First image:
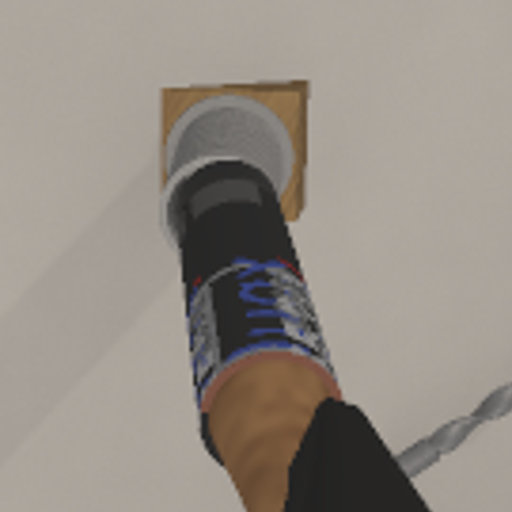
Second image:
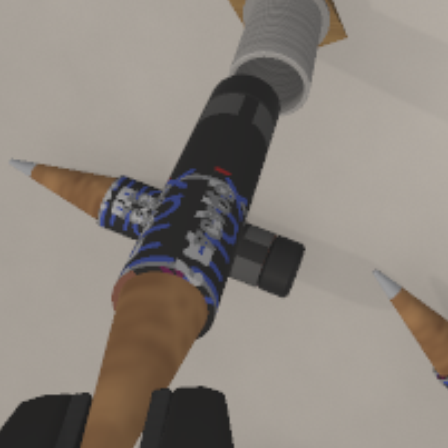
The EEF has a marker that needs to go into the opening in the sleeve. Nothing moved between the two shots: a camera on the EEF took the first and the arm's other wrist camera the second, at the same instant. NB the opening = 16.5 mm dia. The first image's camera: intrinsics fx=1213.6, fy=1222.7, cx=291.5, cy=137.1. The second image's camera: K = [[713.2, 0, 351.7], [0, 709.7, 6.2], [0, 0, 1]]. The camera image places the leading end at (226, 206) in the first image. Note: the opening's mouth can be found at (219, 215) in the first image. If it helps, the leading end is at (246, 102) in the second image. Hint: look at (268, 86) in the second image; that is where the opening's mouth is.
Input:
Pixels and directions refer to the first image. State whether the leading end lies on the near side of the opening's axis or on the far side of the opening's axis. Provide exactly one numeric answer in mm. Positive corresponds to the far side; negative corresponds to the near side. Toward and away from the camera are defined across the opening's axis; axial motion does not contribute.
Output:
-4

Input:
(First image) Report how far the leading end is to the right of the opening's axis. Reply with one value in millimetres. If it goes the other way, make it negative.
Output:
1

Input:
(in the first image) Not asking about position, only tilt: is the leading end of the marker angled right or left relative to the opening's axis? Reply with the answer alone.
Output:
Left

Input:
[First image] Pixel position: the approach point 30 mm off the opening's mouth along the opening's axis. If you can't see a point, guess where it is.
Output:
(205, 295)

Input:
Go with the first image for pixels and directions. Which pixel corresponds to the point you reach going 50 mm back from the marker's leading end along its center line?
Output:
(263, 379)

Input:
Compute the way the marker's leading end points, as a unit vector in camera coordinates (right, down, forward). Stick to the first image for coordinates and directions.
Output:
[-0.13, -0.33, 0.94]

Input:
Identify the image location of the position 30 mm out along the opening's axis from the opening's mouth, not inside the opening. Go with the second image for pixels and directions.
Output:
(242, 182)

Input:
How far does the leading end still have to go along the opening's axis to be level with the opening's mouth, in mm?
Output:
6 mm

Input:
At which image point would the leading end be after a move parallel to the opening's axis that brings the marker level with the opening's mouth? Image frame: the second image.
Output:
(251, 86)

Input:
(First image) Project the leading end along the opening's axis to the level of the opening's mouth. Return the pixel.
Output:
(228, 193)

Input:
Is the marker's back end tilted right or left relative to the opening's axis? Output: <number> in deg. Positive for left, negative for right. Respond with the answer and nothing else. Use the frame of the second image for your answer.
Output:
3
